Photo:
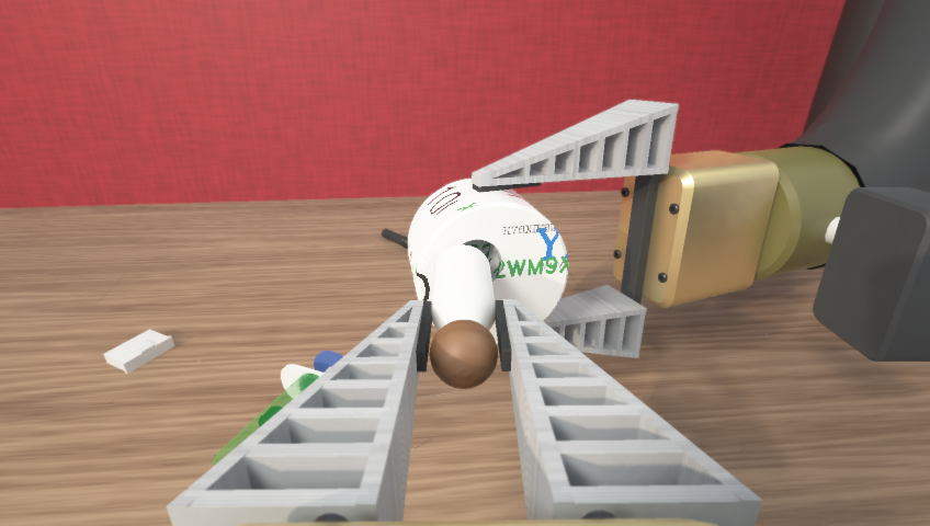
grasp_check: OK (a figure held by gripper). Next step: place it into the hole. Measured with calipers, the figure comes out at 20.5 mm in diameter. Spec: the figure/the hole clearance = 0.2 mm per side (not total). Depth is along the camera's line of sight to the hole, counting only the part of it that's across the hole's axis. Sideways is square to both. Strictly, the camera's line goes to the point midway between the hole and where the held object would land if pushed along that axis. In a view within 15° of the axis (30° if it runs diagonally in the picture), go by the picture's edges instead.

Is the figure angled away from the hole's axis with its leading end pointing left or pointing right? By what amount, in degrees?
9° right
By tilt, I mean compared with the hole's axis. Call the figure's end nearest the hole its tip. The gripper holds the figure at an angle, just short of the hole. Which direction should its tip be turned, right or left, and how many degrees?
Left, 9 degrees
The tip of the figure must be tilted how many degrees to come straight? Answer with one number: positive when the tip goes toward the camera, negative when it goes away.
+4°
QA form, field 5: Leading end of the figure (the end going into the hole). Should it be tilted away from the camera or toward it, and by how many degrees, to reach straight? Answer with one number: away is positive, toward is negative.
-4°
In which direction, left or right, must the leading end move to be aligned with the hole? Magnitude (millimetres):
5.2 mm right
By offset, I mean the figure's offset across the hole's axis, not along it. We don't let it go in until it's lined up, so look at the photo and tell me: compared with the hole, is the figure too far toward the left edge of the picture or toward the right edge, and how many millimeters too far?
Toward the left edge, 5.2 mm
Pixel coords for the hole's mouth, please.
(475, 265)
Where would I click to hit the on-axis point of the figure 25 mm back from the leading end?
(463, 299)
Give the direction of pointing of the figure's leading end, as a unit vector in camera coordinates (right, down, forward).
[-0.01, -0.38, 0.92]
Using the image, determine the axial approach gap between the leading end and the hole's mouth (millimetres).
1.9
